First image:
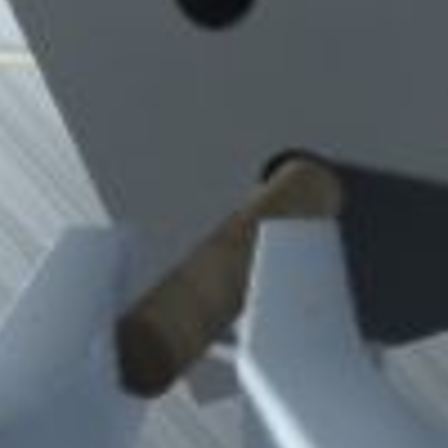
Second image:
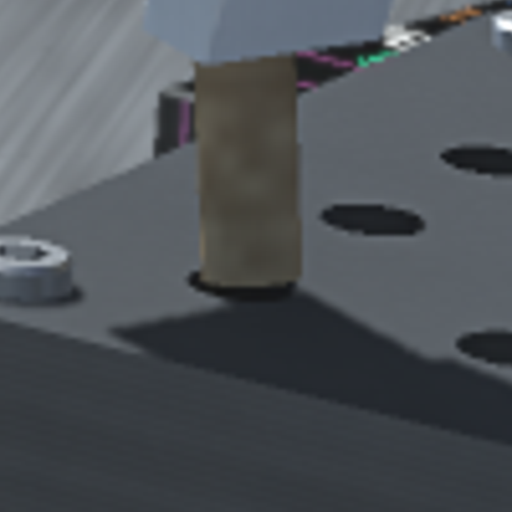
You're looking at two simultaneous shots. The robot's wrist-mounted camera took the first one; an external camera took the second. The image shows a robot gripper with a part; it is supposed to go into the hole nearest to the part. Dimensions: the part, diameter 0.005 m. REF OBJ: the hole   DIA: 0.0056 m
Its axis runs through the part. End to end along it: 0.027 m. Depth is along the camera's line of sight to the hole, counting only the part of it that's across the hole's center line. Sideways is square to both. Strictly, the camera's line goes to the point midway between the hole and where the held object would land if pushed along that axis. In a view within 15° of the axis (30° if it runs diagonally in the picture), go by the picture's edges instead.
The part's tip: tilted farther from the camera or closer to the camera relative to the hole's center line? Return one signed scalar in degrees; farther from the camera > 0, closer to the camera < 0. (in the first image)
-5
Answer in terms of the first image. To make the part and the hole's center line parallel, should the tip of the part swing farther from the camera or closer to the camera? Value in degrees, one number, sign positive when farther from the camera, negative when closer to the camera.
5
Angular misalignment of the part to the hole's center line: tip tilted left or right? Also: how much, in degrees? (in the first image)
Right, 8°
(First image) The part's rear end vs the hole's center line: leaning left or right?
Left
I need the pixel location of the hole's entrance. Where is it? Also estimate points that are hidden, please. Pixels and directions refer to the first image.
(299, 188)
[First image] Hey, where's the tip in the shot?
(307, 193)
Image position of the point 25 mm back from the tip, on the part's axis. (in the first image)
(156, 341)
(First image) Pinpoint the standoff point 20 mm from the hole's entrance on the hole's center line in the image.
(236, 303)
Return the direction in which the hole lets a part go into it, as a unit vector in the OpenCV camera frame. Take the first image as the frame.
[0.13, -0.42, 0.90]
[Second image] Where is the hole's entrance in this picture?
(243, 284)
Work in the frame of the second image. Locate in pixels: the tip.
(252, 277)
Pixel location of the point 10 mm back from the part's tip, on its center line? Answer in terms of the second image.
(244, 74)
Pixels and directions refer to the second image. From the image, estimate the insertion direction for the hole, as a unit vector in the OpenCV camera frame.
[-0.10, 0.91, 0.41]
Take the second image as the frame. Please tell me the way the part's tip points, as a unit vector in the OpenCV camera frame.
[0.03, 0.95, 0.30]
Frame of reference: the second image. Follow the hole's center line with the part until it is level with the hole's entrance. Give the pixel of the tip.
(251, 288)
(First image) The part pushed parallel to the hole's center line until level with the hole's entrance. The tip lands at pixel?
(309, 190)
